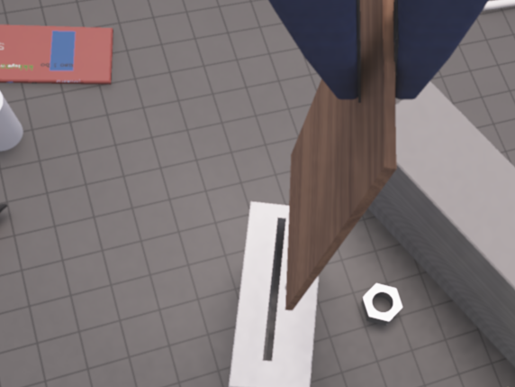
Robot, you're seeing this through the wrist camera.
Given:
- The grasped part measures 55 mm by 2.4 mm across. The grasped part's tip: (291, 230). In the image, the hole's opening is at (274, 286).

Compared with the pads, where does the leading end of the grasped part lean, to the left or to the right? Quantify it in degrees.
18° left

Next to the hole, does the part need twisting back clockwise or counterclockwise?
clockwise

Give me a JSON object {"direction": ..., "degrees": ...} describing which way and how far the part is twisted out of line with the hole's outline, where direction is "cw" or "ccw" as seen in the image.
{"direction": "ccw", "degrees": 3}

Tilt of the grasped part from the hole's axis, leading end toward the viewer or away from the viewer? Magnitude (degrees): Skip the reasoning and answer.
1° away

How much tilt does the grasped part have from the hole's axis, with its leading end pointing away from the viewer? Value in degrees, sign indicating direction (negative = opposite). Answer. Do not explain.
1

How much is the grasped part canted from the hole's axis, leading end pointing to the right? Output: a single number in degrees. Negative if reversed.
-10

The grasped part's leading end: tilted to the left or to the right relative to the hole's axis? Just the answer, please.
Left

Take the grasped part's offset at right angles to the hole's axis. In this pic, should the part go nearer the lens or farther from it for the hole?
Nearer

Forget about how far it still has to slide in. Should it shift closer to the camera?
Yes

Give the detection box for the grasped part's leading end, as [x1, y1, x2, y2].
[284, 154, 297, 311]

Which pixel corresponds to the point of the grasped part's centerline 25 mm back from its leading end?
(308, 197)

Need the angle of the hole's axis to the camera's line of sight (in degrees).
19

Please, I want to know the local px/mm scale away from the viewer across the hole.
2.6

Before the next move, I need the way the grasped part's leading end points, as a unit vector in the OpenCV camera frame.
[-0.31, 0.29, 0.90]

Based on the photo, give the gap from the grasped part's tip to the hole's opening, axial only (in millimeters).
32

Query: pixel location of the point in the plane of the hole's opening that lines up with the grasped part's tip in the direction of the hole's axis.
(289, 265)
